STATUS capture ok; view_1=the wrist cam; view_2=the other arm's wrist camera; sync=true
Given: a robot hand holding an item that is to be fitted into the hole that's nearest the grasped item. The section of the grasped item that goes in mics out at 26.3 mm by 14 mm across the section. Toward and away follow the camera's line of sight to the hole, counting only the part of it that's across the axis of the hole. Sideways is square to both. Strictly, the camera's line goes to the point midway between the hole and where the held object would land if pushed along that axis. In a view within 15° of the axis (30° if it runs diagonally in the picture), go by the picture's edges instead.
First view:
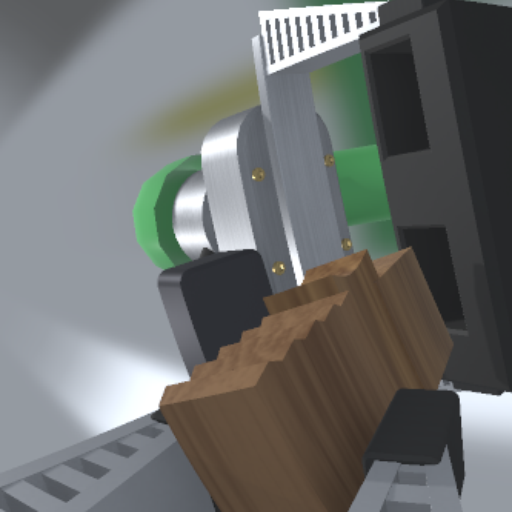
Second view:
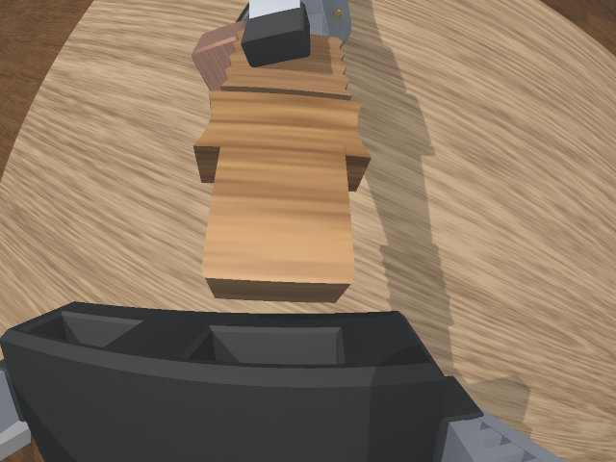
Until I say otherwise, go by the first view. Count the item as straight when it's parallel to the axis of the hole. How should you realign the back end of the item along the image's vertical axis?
Tilt it up

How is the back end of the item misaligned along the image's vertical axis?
Tilted down

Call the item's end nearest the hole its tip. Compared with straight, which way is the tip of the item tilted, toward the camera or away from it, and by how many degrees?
Away from the camera, 30°

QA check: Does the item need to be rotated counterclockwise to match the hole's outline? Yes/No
No

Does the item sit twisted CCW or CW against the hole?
It sits twisted 11° CCW.

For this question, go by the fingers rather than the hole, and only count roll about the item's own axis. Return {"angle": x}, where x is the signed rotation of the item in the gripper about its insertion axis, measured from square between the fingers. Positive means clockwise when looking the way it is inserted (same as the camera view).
{"angle": -20}

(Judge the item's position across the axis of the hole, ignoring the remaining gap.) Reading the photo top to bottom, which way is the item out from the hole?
Toward the bottom
